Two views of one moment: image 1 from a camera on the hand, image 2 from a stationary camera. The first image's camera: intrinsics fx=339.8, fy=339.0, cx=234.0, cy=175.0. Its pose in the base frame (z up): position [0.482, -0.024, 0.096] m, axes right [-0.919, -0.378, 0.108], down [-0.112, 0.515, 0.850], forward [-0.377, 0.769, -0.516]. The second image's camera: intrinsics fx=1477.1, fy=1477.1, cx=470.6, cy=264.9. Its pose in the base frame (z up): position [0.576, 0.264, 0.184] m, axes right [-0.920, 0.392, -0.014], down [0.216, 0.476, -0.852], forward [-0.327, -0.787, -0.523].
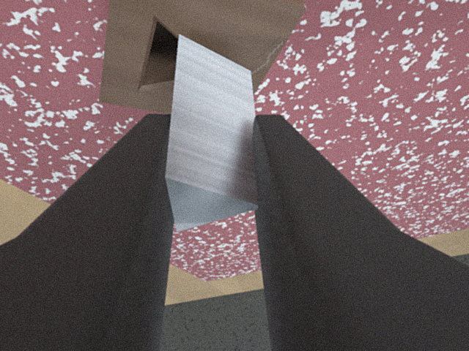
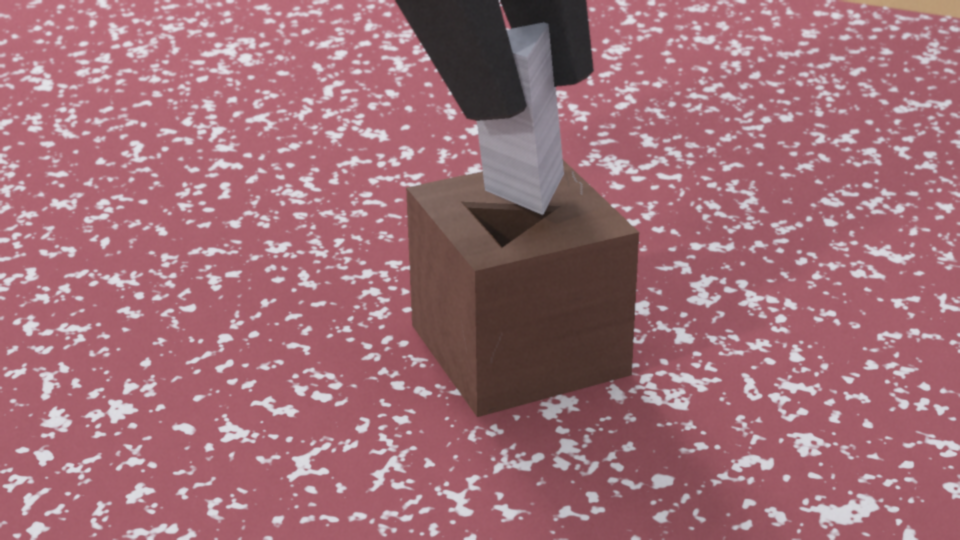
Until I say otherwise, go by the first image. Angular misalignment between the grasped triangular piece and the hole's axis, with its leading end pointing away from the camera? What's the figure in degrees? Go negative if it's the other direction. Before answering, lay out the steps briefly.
If it were straight, the grasped triangular piece would be seen about 41° from end-on
It's seen about 38° from end-on
Its back end leans 41 - 38 = 3° nearer to the camera, so its leading end points further from the camera
Answer: +3
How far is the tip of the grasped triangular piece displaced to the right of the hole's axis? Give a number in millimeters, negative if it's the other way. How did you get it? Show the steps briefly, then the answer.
Leading end at [205, 70], hole at [172, 64]
Gap along the axis ≈ 3.0 mm
Pushed straight in, it lands at [204, 61]
Its miss has a component of 32.4 px to the right
Scale that way ≈ 4.57 px/mm
Offset = 32.4 / 4.57 = 7.1 mm
Answer: +7.1
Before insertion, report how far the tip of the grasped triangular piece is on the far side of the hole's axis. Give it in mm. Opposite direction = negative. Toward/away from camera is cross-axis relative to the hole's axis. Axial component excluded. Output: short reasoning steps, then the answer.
The first image: leading end at [205, 70], hole at [172, 64]
The second image: leading end at [530, 192], hole at [507, 218]
Let g be the gap along the axis, d the offset away from the first image's camera, and s the offset to the right in the first image
s ≈ 7.1 mm
In the first image it looks 1.0 mm out along the axis: 0.65 g + 0.76 d - 0.05 s = 1.0
In the second image it looks 5.2 mm out along the axis: 0.87 g - 0.36 d + 0.34 s = 5.2
Solving: g = 2.9 mm, d = -0.7 mm
Answer: -0.7
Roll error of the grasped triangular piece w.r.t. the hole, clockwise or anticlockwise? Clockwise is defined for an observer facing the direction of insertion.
Anticlockwise
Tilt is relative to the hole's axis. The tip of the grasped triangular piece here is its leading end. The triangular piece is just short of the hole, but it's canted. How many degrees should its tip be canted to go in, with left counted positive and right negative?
+4°
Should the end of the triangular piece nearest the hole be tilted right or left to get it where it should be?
left
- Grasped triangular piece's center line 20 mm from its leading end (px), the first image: [204, 140]
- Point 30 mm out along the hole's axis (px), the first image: [174, 181]
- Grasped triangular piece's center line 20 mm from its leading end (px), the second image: [521, 104]
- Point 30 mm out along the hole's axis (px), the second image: [507, 82]
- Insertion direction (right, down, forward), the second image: [0.01, 0.85, 0.52]
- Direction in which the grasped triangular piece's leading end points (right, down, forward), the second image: [0.11, 0.85, 0.52]
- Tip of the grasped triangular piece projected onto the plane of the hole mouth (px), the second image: [530, 205]
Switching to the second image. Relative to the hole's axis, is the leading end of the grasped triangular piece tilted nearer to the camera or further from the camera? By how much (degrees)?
0°
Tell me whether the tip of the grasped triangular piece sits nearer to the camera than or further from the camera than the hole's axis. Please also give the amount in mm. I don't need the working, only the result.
5.4 mm further
